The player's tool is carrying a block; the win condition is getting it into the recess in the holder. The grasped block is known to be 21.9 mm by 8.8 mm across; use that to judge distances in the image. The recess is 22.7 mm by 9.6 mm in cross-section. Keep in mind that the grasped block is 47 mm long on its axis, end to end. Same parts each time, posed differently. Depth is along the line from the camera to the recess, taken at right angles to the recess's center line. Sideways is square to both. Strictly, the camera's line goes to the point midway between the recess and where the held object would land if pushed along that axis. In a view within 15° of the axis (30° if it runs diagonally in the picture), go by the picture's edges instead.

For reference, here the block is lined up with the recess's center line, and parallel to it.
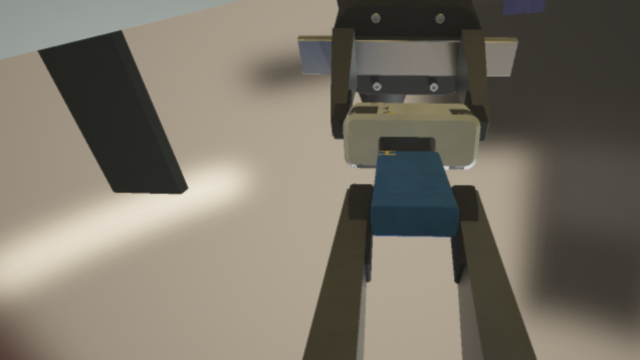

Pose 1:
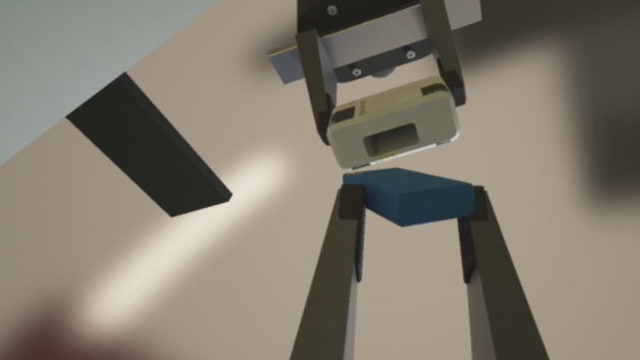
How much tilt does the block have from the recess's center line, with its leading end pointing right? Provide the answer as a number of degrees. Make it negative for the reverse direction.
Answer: -21
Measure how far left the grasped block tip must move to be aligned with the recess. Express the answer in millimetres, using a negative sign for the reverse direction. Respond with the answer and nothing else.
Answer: -7.8
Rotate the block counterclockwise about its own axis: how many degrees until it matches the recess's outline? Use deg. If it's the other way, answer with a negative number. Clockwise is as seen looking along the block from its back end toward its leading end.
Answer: 18
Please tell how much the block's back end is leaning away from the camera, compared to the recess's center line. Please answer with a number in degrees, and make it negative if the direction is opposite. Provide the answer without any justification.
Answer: -20
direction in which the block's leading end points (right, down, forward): [-0.38, -0.16, 0.91]
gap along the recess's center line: 30.1 mm

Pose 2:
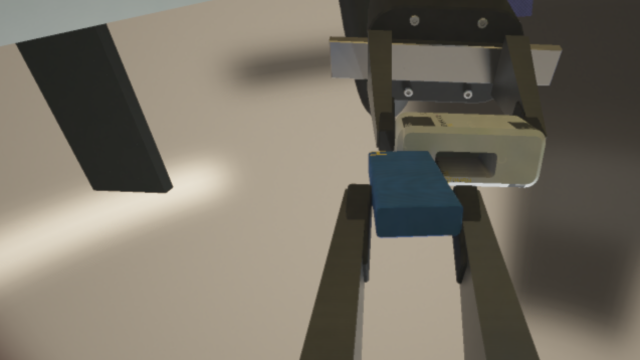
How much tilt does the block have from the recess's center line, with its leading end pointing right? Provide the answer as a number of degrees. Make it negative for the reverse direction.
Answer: -3
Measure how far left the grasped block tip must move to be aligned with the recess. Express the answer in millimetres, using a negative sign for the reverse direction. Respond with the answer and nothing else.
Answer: -22.0
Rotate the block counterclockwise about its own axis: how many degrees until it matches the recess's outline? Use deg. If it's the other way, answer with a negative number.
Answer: -2
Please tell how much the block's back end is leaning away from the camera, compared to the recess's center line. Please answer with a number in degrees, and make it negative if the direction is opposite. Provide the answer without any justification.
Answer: 2
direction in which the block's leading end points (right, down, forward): [-0.08, -0.40, 0.91]
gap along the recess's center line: 3.0 mm

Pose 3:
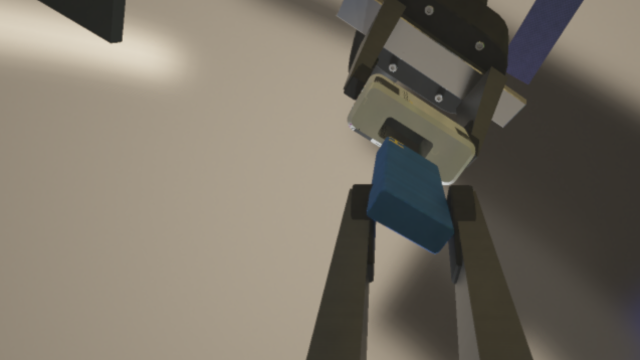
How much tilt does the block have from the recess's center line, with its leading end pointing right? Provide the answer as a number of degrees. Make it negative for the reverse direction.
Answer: 0
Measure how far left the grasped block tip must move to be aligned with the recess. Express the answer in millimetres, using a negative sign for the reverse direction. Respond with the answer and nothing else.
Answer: 0.3
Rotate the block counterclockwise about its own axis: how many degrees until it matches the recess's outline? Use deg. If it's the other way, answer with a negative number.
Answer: 0
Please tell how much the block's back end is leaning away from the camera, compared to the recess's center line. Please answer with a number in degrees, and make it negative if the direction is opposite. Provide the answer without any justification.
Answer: 0
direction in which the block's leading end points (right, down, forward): [0.03, -0.42, 0.91]
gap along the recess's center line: 26.5 mm

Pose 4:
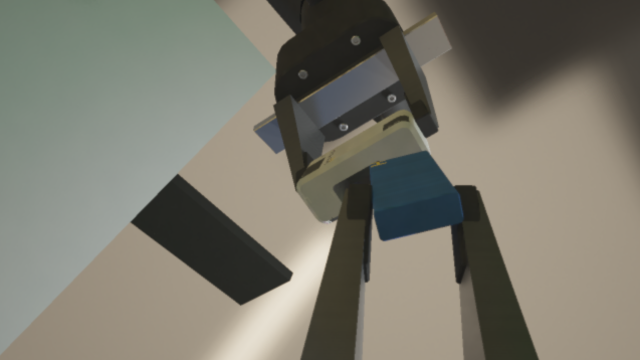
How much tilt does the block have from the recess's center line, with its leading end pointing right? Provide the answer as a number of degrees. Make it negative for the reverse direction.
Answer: -5
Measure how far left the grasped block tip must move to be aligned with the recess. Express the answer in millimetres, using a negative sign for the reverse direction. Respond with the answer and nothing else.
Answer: 13.9
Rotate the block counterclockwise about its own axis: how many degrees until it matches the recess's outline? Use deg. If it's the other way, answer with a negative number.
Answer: 17
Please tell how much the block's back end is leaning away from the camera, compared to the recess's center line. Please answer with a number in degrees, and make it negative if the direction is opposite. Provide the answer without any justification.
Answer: -4
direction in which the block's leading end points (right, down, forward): [-0.06, -0.33, 0.94]
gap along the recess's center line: 11.6 mm

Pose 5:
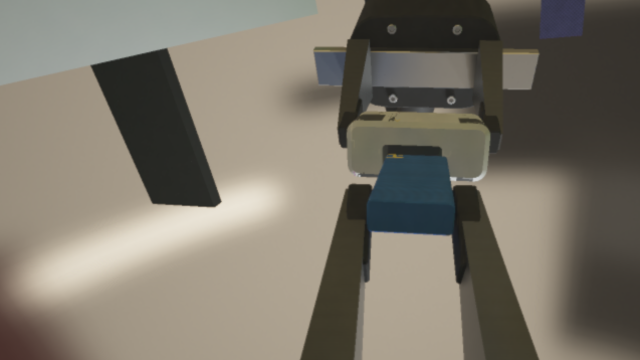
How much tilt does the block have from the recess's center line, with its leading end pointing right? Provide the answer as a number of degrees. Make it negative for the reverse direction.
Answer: 0
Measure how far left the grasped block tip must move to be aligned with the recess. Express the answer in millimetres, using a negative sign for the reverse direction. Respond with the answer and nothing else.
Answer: 1.9
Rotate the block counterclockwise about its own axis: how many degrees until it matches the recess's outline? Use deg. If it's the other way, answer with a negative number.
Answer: 0
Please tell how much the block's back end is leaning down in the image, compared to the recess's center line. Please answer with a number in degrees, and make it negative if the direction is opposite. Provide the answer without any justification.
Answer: 0
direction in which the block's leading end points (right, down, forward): [0.10, -0.34, 0.93]
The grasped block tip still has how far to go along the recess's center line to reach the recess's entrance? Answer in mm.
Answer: Hard to tell from nearly end-on: about 0 to 16 mm. A side view would help.

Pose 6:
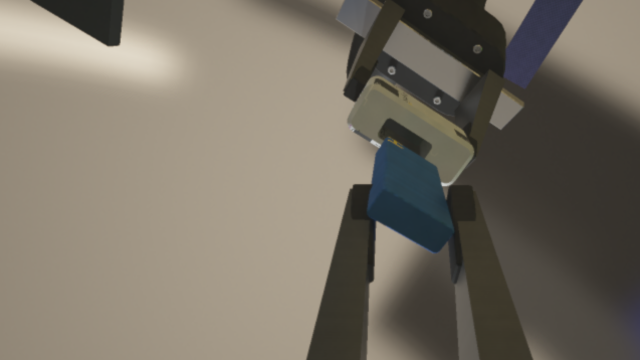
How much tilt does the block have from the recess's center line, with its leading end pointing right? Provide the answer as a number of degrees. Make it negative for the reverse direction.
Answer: 0
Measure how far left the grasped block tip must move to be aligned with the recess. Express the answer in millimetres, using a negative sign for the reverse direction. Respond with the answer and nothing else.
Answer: 0.1
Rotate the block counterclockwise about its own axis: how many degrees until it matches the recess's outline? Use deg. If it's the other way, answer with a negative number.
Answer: 0
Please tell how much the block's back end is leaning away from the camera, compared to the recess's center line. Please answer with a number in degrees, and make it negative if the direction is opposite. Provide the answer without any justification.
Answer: 0
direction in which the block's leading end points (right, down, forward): [0.02, -0.41, 0.91]
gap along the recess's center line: 28.0 mm

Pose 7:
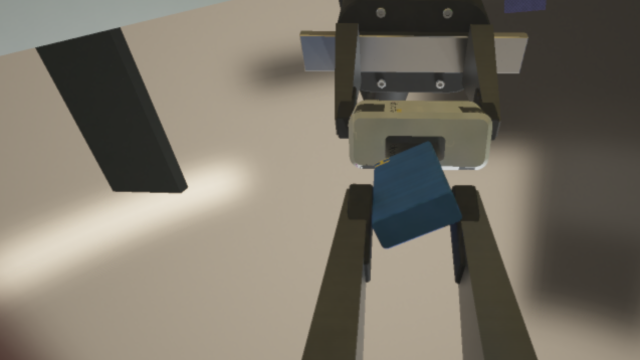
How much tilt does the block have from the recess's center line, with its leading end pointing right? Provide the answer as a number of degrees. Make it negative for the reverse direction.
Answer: -2
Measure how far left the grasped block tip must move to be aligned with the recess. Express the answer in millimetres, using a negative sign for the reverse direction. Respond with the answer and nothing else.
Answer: -4.0
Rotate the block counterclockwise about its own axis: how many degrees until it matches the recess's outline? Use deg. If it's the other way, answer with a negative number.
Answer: -24
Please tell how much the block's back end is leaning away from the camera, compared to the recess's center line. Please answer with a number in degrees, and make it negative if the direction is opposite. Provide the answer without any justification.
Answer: 0
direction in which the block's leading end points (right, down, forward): [-0.02, -0.39, 0.92]
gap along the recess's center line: 11.1 mm
